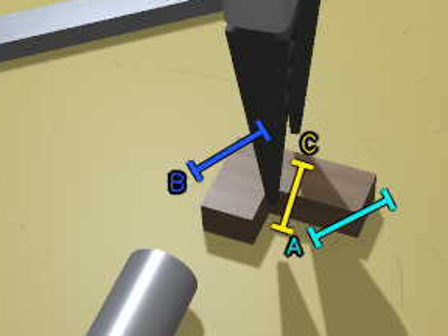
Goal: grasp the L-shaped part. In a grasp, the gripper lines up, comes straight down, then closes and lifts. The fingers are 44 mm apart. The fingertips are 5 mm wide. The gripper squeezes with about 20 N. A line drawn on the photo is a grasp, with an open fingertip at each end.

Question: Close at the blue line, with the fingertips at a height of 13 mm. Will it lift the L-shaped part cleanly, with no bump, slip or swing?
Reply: No.
